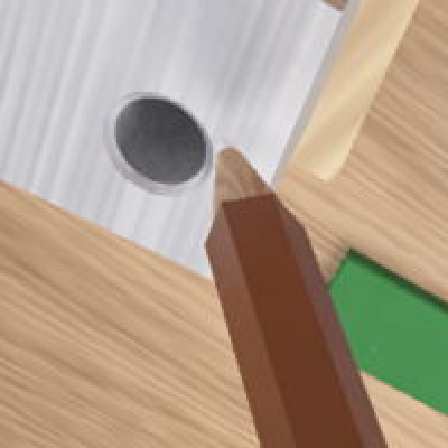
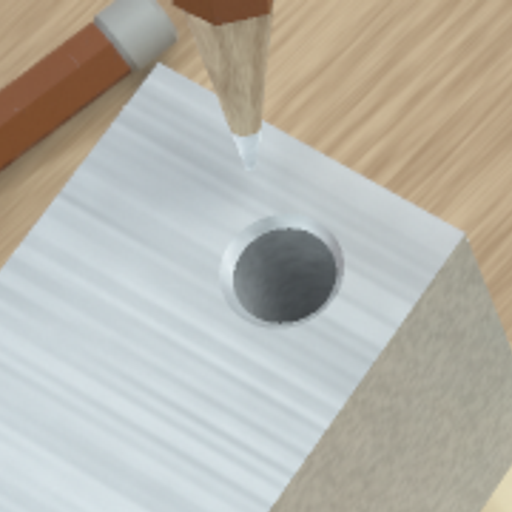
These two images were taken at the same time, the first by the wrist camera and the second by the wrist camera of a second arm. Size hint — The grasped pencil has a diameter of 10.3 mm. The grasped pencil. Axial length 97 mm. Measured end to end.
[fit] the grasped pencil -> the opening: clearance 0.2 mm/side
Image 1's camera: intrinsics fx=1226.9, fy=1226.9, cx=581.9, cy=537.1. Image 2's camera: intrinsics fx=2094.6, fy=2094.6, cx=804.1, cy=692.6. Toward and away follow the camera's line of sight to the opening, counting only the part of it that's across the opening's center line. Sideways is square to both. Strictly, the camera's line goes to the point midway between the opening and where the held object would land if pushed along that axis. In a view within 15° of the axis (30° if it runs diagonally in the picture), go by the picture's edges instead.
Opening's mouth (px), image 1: [158, 145]
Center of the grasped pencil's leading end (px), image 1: [222, 138]
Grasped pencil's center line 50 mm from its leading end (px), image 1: [315, 420]
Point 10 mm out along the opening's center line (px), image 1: [131, 183]
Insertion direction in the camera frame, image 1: [0.04, -0.66, 0.75]
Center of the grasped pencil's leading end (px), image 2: [251, 167]
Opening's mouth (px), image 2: [281, 270]
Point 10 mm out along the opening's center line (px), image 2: [253, 224]
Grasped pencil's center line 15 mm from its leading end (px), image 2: [233, 41]
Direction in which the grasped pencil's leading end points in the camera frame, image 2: [-0.09, 0.60, 0.79]
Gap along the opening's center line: 4.2 mm
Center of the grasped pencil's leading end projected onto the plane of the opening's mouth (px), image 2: [262, 188]
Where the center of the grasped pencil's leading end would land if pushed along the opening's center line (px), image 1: [232, 122]

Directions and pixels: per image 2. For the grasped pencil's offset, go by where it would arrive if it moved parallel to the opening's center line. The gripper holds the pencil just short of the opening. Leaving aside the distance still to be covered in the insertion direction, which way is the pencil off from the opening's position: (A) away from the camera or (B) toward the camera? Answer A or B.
A

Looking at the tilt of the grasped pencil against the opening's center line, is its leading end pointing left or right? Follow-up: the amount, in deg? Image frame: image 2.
Left, 17°

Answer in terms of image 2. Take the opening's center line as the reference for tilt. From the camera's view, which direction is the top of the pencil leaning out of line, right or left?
Right

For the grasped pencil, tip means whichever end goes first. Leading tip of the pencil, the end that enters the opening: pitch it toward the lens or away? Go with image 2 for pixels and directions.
Away

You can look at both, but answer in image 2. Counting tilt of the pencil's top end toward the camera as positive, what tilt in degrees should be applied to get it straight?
16°
